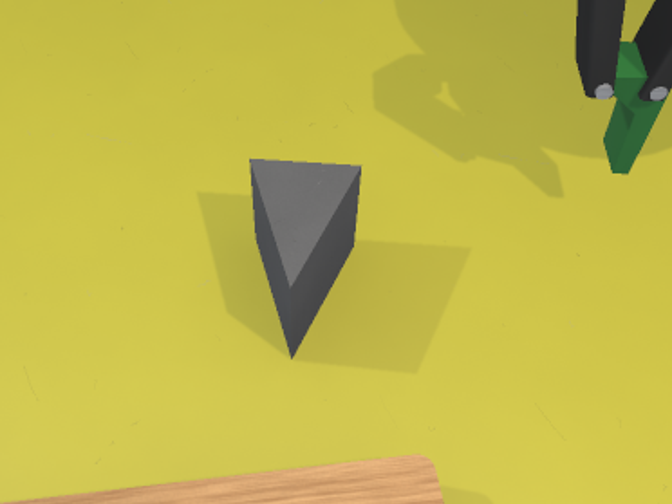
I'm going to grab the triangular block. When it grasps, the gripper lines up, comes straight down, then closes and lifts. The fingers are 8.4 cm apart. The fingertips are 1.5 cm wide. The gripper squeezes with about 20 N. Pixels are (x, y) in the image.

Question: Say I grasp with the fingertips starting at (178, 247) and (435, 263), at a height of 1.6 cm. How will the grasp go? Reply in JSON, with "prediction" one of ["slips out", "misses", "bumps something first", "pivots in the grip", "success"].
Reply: {"prediction": "success"}
